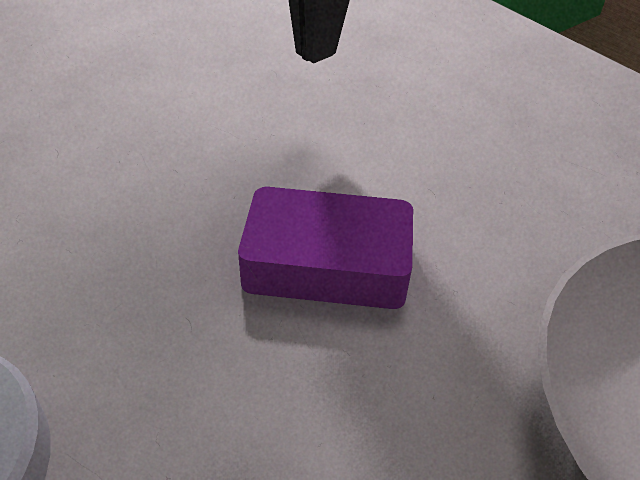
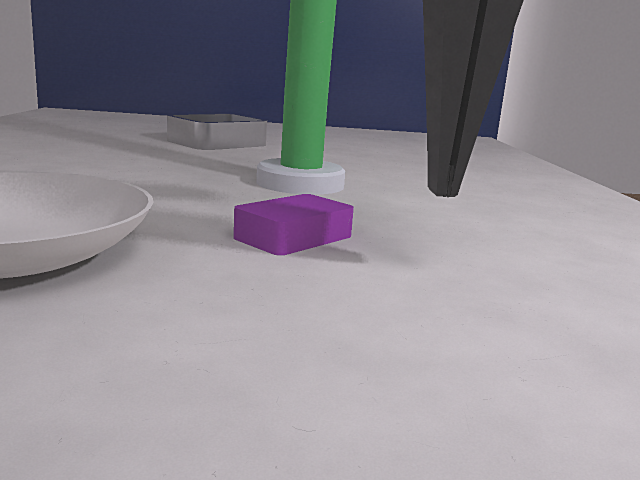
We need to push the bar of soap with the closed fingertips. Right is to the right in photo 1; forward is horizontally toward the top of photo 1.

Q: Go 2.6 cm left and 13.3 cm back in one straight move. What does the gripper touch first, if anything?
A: Nothing
